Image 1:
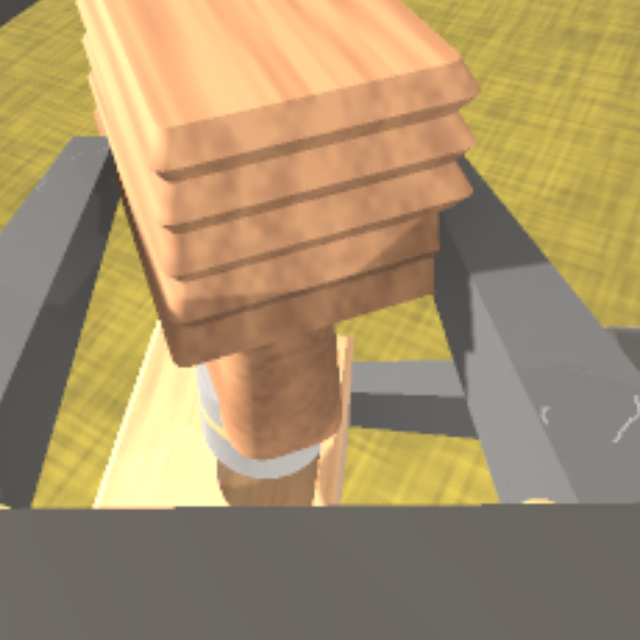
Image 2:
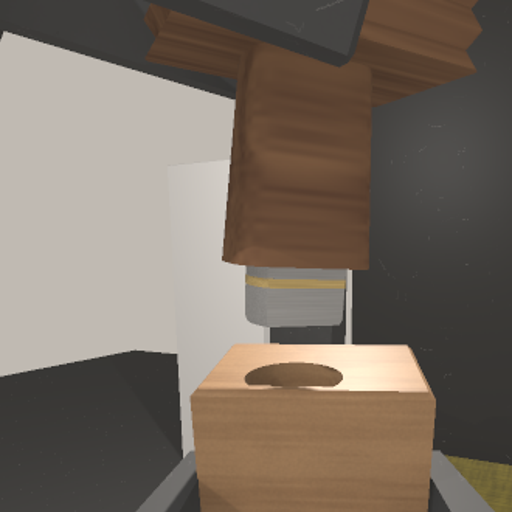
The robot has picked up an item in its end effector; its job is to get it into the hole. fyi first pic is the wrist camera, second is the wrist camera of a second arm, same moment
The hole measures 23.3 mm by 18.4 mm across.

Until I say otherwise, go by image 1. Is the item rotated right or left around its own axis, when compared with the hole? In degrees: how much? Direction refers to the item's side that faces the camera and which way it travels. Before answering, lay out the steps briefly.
Across its tip, its midline runs from (220, 436) to (311, 406)
Matched to the hole, that would run from (219, 414) to (314, 428)
So it's rolled about 30° right
Answer: 30° right
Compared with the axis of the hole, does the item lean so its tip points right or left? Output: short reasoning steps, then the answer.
Tip at (266, 421)
50 mm back along its center line: (253, 196)
If it were straight, that would be at (263, 213)
The difference has a component of 10.4 px left
At about 6.76 px/mm, that's 10.4 / 6.76 = 1.5 mm
Its back end leans asin(1.5 / 50) = 2° that way, so its tip points right
Answer: Right
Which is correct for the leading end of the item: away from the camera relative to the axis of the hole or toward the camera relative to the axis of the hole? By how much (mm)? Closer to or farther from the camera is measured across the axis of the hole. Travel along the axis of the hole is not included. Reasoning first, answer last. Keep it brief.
Image 1: tip at (266, 421), hole at (280, 466)
Image 2: tip at (293, 321), hole at (293, 376)
Let g be the gap along the axis, d the offset away from image 1's camera, and s the offset to the right in image 1
s ≈ -2.4 mm
In image 1 it looks 6.9 mm out along the axis: 0.52 g + 0.86 d + 0.01 s = 6.9
In image 2 it looks 12.9 mm out along the axis: 0.95 g + 0.02 d - 0.31 s = 12.9
Solving: g = 12.8 mm, d = 0.3 mm
Answer: 0.3 mm away
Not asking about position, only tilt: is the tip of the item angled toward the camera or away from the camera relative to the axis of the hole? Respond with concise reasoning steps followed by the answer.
If it were straight, the item would be seen about 33° from end-on
It's seen about 37° from end-on
Its back end leans 37 - 33 = 4° away from the camera, so its tip points toward the camera
Answer: Toward
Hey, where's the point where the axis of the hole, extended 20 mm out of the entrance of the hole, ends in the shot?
(280, 397)
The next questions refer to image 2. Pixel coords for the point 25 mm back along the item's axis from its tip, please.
(299, 208)
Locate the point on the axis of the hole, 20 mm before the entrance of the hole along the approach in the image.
(292, 291)
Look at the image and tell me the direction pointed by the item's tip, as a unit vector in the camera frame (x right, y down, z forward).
[-0.06, 0.96, 0.27]
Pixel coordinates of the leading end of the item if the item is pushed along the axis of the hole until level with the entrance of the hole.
(294, 373)
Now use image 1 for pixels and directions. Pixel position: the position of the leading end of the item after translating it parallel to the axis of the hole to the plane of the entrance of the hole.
(267, 464)
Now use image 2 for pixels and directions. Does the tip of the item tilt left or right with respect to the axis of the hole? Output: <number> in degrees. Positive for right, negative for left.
-4
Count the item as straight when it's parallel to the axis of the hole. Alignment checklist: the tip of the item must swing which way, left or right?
right
